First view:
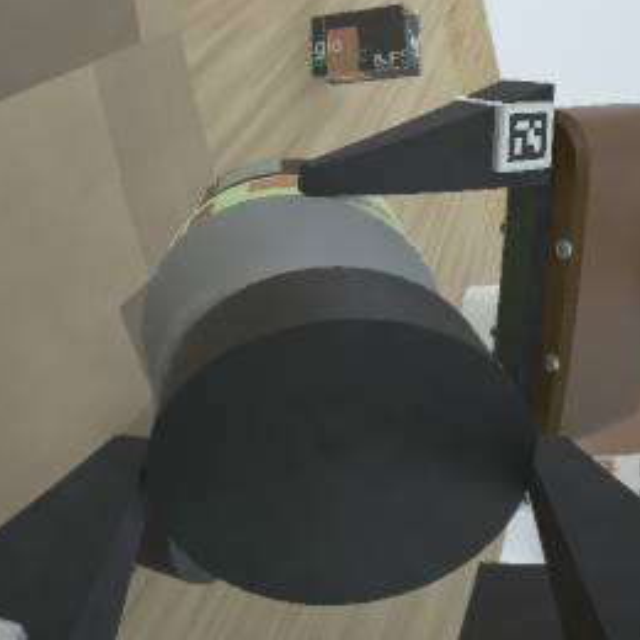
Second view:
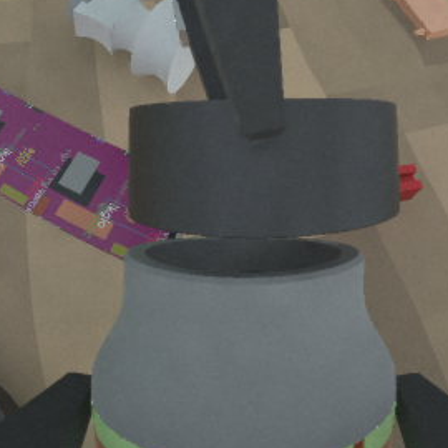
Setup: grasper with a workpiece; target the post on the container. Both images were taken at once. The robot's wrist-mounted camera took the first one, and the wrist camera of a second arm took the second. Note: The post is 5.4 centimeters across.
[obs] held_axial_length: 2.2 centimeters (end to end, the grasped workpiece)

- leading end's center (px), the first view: (330, 411)
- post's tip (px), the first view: (296, 405)
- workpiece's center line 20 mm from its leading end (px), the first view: (344, 474)
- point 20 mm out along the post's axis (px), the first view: (298, 462)
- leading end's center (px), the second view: (264, 214)
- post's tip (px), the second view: (243, 252)
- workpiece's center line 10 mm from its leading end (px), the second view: (263, 169)
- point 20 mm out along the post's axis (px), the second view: (243, 166)
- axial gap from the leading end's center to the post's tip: 9.5 mm
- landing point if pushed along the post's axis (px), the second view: (264, 256)
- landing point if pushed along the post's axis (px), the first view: (327, 387)
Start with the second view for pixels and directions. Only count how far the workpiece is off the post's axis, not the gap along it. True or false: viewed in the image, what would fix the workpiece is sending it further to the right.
False
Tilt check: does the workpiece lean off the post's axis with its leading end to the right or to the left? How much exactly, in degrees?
right, 1 deg
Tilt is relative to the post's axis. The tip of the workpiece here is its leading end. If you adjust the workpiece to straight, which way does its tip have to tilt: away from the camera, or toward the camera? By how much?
Toward the camera, 2 degrees
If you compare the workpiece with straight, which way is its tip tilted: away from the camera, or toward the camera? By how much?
Away from the camera, 2 degrees
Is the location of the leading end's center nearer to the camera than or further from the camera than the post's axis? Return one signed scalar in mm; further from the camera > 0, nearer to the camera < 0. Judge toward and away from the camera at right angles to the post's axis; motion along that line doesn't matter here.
-5.6
